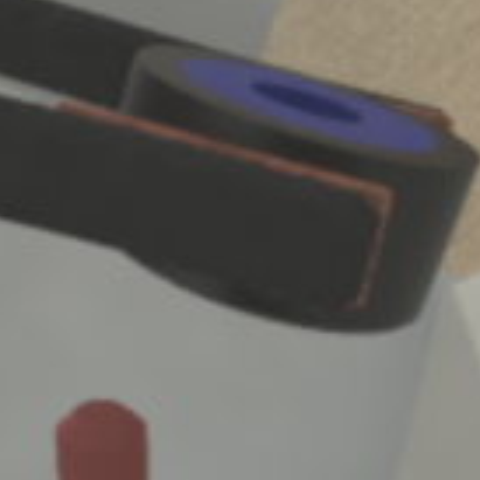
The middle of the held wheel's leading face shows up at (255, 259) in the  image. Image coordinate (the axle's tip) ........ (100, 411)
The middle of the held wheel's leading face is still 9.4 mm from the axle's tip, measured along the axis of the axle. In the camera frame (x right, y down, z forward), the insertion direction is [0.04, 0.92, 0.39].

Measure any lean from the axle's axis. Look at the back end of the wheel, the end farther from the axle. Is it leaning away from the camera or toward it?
Away
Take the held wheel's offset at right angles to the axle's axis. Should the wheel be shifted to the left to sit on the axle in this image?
Yes
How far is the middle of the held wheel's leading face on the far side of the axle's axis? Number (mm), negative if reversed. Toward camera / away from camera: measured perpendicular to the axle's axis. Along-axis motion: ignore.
16.1
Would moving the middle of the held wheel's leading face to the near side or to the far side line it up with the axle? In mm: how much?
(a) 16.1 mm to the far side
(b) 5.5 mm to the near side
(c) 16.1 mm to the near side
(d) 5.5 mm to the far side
c
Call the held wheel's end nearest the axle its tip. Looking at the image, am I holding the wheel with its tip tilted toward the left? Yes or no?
Yes
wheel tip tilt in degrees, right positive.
-17
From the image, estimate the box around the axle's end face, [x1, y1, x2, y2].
[73, 398, 126, 424]
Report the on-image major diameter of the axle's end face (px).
53
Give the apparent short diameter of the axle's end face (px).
25
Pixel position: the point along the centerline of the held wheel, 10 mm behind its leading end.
(284, 171)
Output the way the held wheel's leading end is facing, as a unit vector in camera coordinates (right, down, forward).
[-0.26, 0.90, 0.36]
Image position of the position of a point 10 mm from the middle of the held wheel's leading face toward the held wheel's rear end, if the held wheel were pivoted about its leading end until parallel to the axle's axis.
(256, 168)
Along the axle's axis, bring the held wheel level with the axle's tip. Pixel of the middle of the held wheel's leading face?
(254, 339)
